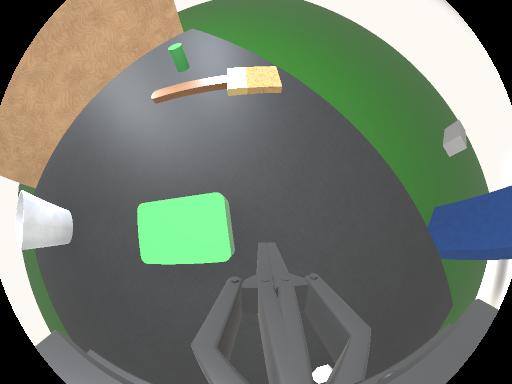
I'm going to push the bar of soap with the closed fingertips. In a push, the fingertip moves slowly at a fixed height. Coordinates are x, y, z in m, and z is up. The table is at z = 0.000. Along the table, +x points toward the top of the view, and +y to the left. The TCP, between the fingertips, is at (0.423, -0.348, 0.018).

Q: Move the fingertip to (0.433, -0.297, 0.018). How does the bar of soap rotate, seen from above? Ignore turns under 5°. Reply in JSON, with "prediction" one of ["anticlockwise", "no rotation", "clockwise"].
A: {"prediction": "no rotation"}
